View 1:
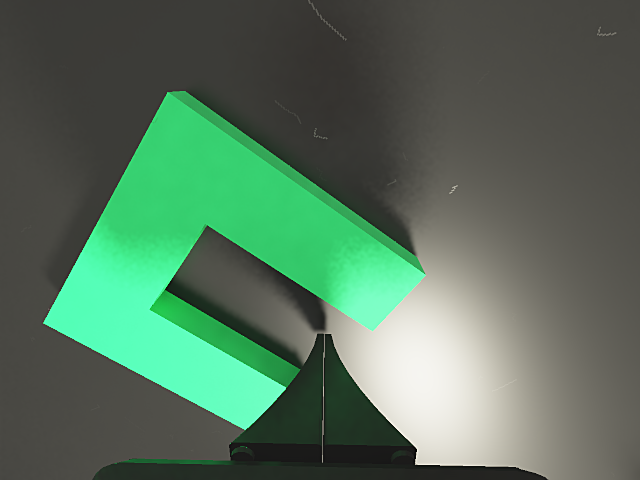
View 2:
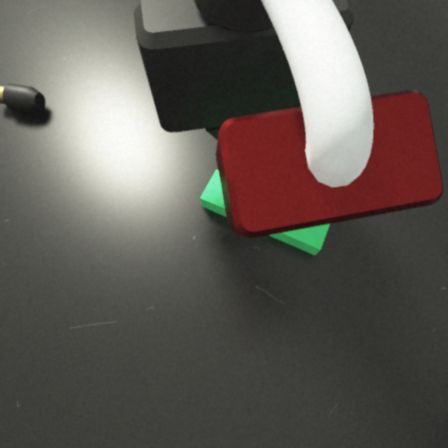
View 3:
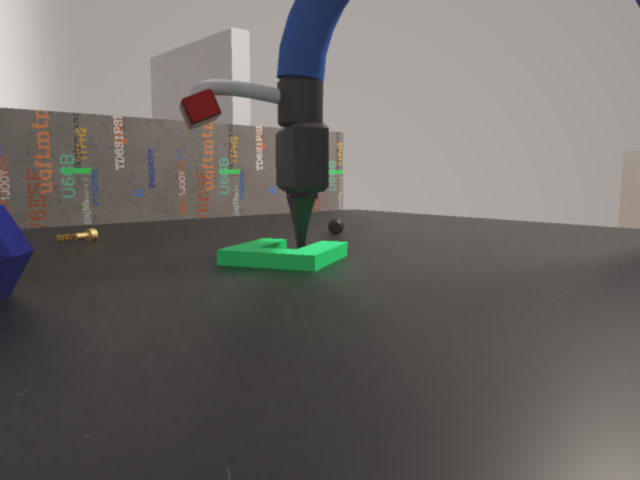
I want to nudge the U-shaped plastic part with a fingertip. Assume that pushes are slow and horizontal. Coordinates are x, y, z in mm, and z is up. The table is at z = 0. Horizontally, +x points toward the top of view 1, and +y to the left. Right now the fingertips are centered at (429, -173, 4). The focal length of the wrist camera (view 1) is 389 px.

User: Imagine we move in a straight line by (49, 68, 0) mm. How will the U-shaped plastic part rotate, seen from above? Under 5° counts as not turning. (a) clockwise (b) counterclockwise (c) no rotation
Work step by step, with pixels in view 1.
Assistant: The push goes from (324, 340) to (106, 209).
In view 1, it goes mostly left.
The center of mass is at (218, 281).
The push's line passes through the center of mass.
Pushing left, through the center of mass, slides it with almost no turn.
Answer: c

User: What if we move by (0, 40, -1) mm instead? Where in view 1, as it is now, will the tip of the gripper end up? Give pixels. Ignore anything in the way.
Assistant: (213, 338)

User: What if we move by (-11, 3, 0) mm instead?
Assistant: (314, 364)

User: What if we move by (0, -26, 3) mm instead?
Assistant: (397, 347)

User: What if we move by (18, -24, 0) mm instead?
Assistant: (395, 297)
